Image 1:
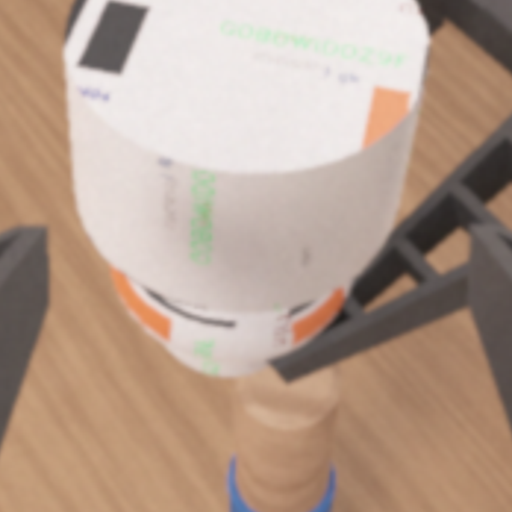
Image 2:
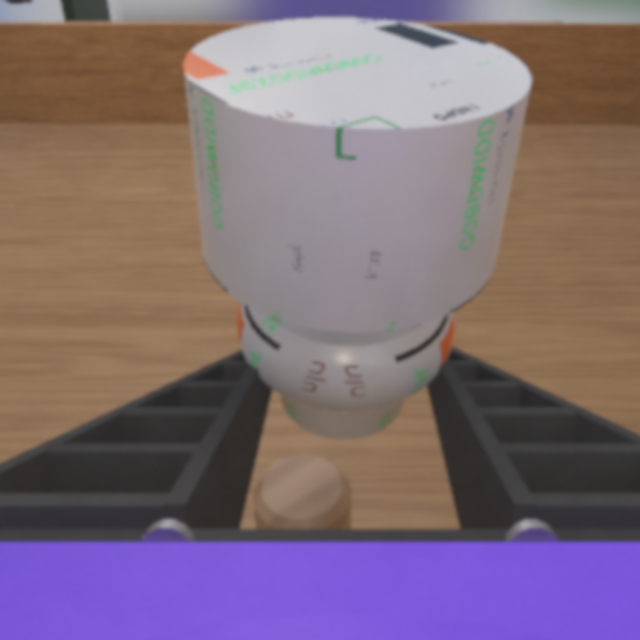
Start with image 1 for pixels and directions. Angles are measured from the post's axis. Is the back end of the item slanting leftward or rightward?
It slants rightward.
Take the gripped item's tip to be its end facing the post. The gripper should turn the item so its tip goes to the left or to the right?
So the tip goes to the right.
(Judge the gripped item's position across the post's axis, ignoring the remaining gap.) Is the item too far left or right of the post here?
left
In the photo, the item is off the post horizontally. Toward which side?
The left side
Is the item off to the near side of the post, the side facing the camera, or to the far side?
far
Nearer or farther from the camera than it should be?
farther
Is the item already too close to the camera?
No
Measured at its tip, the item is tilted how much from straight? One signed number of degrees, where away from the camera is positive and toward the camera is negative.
-5°
